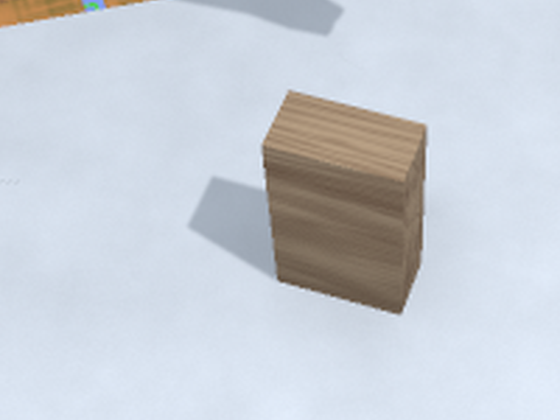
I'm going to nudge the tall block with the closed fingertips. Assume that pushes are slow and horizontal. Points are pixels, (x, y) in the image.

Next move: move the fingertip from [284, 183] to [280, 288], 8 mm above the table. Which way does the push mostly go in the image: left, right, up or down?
down

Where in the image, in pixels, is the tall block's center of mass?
[347, 208]

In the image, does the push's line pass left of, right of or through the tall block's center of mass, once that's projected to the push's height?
Left of it

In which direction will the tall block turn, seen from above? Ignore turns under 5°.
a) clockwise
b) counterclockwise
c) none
b
